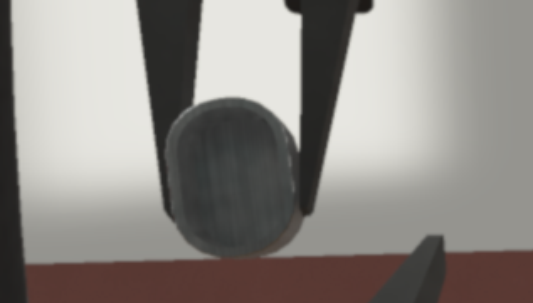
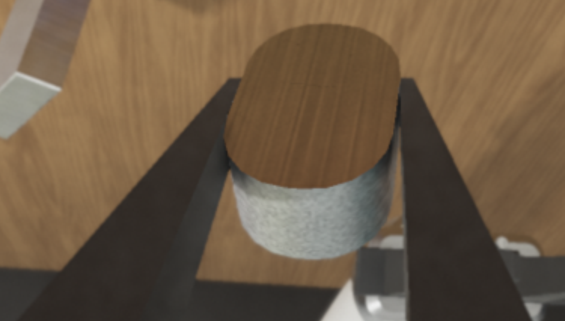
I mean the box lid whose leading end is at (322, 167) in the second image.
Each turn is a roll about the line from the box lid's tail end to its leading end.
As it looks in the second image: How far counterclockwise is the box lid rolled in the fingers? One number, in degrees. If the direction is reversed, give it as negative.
-6
